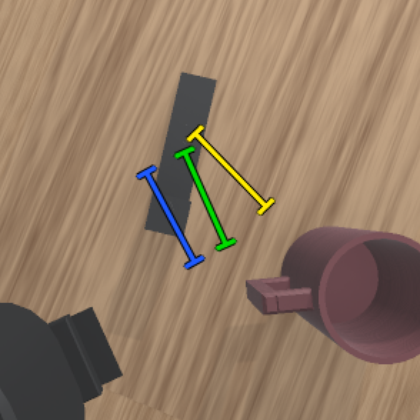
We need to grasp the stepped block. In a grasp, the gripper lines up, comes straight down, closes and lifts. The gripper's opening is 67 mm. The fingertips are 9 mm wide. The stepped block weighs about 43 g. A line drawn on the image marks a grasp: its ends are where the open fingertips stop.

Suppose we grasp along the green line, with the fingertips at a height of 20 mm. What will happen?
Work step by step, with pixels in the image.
Open fingertips: (184, 152) and (225, 244)
Way in: clear.
Between the pads: nothing. They close 6 mm to the side of it.
Answer: The fingers miss it, and close on air.
